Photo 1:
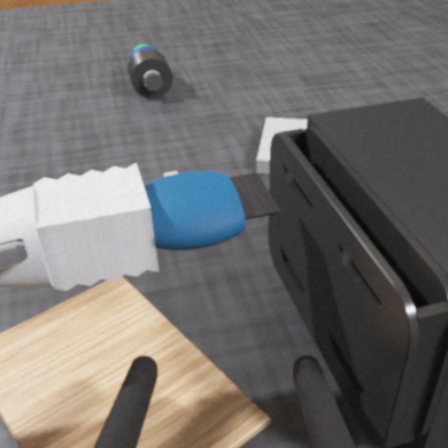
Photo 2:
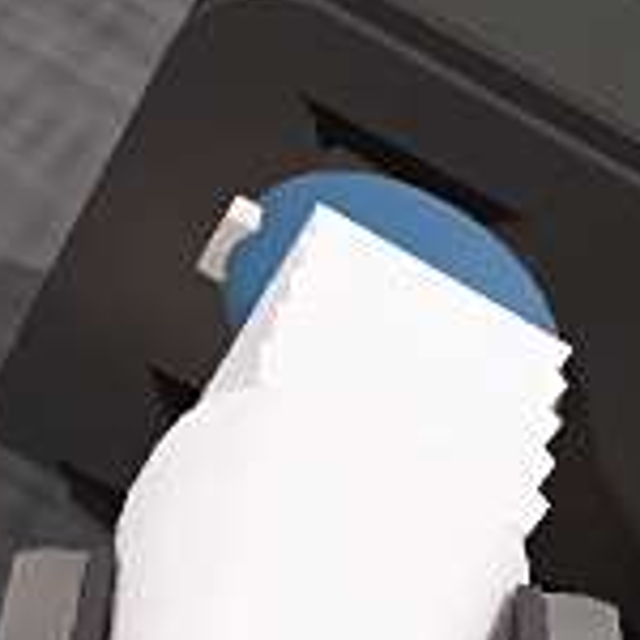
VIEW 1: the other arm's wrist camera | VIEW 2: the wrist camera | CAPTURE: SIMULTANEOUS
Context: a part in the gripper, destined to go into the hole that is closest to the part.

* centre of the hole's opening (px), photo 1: (296, 190)
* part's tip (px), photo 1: (268, 195)
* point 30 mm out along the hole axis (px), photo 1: (208, 206)
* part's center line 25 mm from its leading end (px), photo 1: (191, 209)
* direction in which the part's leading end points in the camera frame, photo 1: [0.95, -0.19, 0.23]
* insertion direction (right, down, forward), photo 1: [0.95, -0.19, 0.23]
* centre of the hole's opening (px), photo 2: (404, 177)
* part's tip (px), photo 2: (428, 214)
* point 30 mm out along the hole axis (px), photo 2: (363, 295)
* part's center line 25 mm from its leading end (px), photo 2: (396, 319)
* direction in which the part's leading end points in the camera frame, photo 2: [0.18, -0.43, 0.89]
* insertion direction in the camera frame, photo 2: [0.18, -0.43, 0.89]
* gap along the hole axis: 10.9 mm
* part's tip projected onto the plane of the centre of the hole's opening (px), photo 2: (440, 173)
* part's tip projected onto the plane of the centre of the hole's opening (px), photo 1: (300, 189)
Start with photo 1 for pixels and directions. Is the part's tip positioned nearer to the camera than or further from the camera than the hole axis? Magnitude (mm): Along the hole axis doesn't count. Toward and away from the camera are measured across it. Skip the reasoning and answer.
3.8 mm nearer
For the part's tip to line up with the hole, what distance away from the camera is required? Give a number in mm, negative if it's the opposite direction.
3.8
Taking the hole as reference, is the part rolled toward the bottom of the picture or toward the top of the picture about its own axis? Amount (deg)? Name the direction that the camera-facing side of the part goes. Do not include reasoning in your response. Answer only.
1 degree down
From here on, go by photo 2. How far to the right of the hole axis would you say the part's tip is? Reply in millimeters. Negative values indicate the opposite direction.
3.4
